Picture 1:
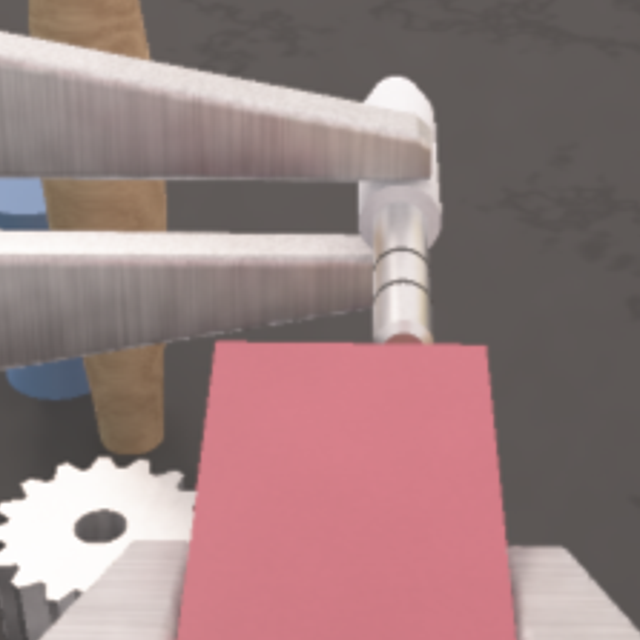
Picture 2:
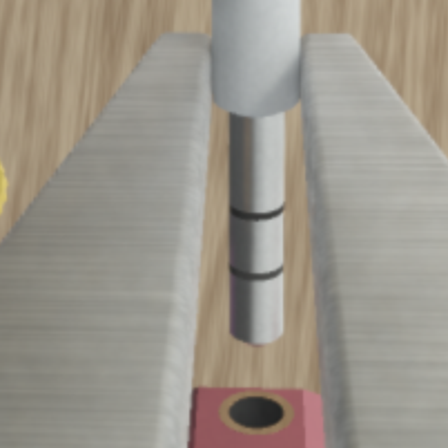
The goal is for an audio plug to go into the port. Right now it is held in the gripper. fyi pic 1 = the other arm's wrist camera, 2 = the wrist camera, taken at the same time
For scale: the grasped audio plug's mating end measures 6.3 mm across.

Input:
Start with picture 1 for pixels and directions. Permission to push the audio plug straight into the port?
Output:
Yes. It's lined up and straight, so guide it straight in.
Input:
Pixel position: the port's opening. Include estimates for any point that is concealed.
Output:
(405, 401)
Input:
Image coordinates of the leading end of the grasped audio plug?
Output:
(403, 350)
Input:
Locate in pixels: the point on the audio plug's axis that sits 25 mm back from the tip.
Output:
(400, 241)
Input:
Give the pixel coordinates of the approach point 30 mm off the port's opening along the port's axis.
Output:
(401, 262)
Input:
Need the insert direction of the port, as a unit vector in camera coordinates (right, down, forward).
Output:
[-0.05, 0.52, -0.85]
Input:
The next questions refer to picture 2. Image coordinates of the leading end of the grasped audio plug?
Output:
(255, 336)
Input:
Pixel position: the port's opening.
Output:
(256, 412)
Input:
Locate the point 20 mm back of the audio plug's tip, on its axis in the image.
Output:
(255, 180)
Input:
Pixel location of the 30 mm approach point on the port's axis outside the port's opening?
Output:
(256, 181)
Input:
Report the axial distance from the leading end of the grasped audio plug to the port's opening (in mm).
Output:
10.1
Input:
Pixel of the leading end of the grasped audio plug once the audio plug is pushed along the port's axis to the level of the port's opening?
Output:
(255, 412)
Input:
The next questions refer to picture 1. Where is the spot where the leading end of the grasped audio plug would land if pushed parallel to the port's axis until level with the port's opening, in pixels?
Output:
(405, 401)
